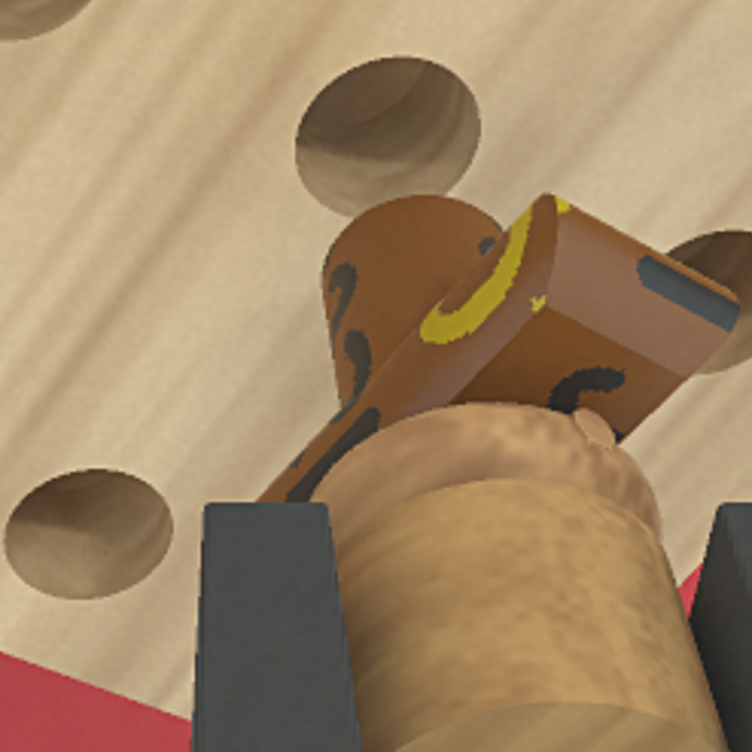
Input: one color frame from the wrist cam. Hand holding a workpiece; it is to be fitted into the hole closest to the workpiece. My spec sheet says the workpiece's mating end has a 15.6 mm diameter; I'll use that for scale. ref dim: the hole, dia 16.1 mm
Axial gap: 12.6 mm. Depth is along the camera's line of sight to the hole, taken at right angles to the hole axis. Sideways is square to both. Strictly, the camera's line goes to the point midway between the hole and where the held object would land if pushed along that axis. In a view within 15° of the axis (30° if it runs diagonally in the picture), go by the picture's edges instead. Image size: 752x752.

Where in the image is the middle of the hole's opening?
(387, 140)
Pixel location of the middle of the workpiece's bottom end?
(416, 268)
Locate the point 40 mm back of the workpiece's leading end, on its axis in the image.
(497, 644)
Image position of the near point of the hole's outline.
(353, 67)
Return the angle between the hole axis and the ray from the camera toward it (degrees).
34 degrees
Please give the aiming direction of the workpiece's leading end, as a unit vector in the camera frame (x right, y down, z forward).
[0.00, -0.60, 0.80]
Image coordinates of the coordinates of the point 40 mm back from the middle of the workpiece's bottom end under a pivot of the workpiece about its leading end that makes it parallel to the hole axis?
(572, 609)
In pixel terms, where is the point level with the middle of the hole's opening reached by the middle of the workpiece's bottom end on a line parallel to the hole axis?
(379, 187)
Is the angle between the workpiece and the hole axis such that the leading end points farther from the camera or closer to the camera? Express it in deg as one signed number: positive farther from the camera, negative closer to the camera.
-1
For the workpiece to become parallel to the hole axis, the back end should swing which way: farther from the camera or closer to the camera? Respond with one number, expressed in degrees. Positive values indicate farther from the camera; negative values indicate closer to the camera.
-1
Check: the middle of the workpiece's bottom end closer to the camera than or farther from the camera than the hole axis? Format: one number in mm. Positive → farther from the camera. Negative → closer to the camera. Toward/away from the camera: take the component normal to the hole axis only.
+4
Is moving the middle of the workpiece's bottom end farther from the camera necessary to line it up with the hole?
No
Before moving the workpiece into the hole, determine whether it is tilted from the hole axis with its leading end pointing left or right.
Right
